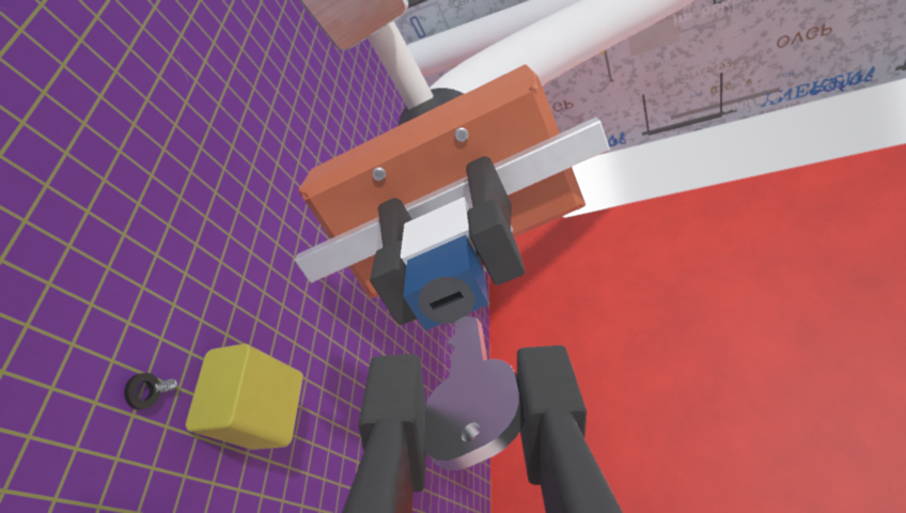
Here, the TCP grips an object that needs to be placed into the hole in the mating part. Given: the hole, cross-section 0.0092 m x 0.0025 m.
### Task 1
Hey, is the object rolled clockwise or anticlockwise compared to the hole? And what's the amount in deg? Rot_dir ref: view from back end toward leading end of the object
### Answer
anticlockwise, 6°
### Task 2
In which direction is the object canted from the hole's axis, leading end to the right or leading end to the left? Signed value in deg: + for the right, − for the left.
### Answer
-1
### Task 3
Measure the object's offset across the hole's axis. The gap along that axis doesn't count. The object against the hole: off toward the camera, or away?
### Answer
toward the camera
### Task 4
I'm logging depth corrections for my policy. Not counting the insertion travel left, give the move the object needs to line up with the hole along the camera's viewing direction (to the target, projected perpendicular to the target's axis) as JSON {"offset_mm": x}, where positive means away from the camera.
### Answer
{"offset_mm": 0.8}
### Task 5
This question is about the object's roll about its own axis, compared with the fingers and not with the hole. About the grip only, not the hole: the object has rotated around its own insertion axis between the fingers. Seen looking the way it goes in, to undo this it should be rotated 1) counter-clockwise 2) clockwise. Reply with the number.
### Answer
2
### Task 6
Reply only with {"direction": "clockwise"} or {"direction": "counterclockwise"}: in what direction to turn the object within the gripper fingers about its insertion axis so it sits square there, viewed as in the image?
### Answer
{"direction": "clockwise"}
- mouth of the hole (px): x=446, y=300
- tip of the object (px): x=462, y=321
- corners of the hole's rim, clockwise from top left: x=428, y=303, x=460, y=290, x=464, y=297, x=433, y=310
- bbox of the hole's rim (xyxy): [428, 290, 464, 310]
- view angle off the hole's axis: 34°
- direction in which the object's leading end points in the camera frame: [-0.05, -0.48, 0.87]
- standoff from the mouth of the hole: 11.1 mm
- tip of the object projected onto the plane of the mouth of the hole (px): x=460, y=297
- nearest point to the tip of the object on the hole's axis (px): x=447, y=325
